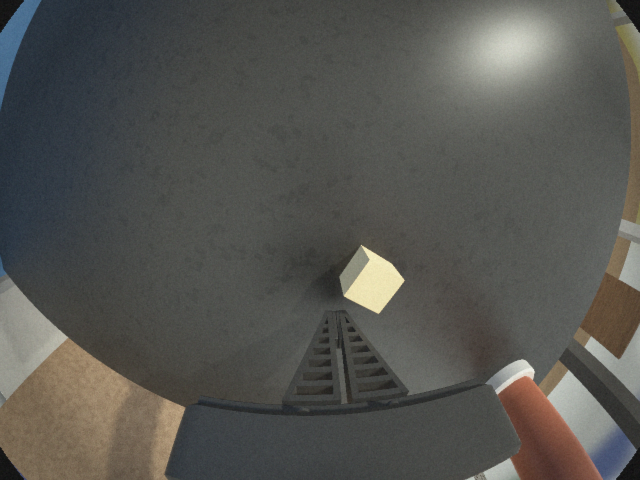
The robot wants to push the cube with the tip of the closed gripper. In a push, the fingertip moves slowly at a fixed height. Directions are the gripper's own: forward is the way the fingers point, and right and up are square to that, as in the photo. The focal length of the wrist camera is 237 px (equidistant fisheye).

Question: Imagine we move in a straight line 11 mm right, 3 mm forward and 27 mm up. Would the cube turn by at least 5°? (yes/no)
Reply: yes

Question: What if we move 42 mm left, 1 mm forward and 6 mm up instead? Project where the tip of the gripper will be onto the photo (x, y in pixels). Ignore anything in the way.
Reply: (265, 308)
